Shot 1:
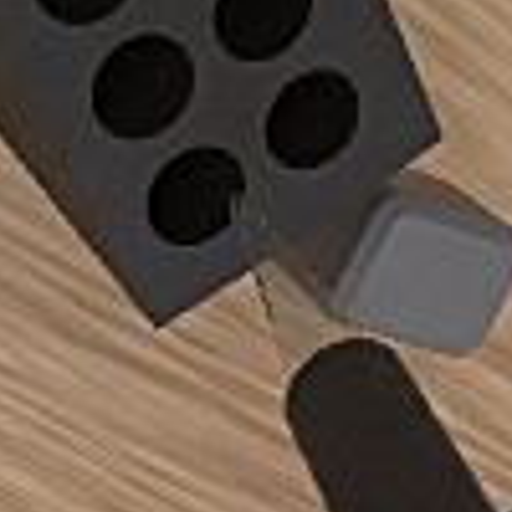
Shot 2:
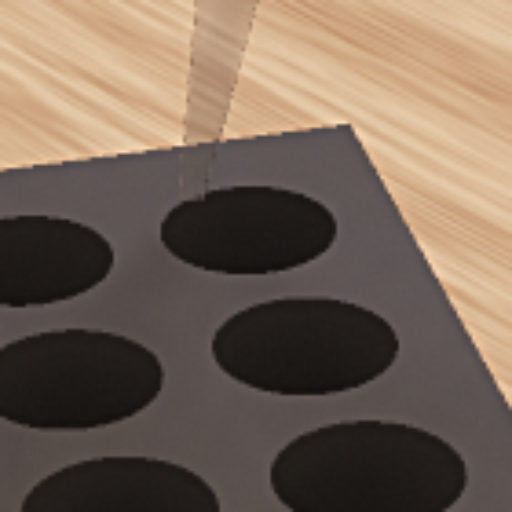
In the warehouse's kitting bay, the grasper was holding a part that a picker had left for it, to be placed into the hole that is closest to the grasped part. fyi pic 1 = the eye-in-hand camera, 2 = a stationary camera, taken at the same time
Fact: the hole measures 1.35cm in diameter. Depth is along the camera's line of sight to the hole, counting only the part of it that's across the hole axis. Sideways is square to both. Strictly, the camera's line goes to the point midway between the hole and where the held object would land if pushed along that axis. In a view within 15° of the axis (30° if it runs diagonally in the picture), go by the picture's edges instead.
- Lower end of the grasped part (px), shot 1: [236, 200]
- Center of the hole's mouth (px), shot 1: [196, 196]
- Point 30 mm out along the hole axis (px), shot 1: [297, 296]
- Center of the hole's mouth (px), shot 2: [248, 229]
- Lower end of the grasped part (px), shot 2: [191, 193]
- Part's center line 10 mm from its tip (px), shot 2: [212, 77]
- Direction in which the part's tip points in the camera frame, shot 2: [-0.15, 0.72, 0.68]
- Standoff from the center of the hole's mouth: 2.4 mm
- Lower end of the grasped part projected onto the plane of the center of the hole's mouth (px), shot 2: [192, 222]
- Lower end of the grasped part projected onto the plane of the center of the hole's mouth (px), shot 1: [229, 193]
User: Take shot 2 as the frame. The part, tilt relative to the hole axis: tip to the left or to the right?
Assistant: Left
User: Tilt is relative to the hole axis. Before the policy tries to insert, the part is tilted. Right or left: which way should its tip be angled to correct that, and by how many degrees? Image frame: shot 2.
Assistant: Right, 10 degrees
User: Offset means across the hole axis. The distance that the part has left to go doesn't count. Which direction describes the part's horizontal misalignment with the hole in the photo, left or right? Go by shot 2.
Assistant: Left
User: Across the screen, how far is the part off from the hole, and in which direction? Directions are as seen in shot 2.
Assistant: 4.3 mm to the left
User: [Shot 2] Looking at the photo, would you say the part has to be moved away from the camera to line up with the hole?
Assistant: No
